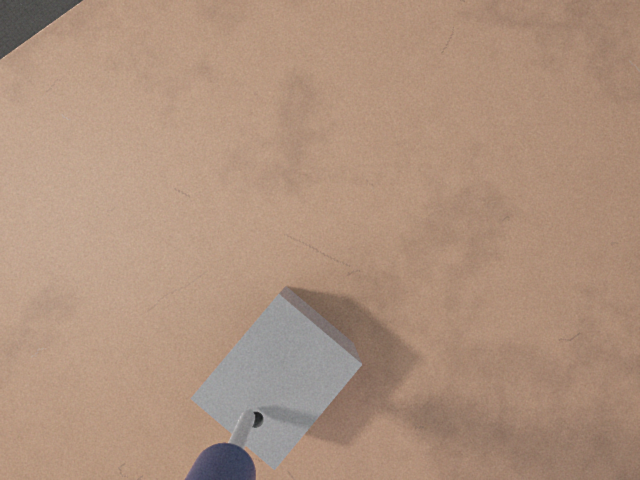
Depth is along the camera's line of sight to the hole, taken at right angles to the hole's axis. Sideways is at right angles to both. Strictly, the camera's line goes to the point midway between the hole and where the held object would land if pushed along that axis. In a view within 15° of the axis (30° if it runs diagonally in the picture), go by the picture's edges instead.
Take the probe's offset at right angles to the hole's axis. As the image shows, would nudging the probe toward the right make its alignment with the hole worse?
No

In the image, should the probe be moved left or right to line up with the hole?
Right

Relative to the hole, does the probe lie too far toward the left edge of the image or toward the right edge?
It lies too far toward the left edge.

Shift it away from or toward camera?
Away

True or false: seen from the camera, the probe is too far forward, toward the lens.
True
